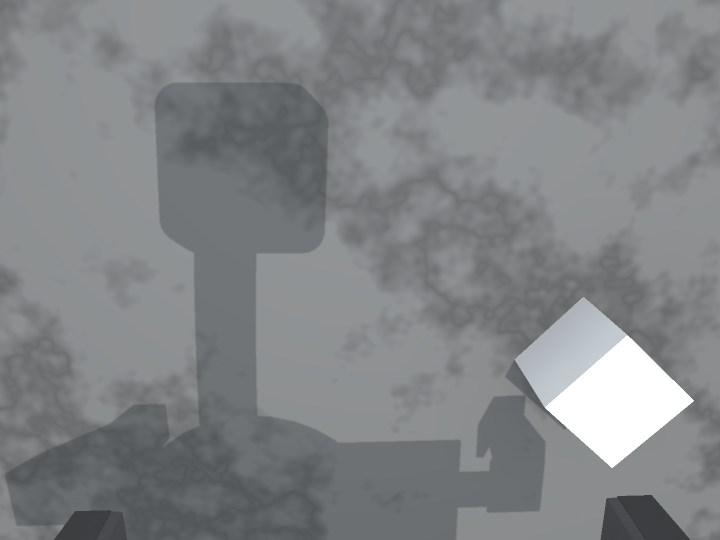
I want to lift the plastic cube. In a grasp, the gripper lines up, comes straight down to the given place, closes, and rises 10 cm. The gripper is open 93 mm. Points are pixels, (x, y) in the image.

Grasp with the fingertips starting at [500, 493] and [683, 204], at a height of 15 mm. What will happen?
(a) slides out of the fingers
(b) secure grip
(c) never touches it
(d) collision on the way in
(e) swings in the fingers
b
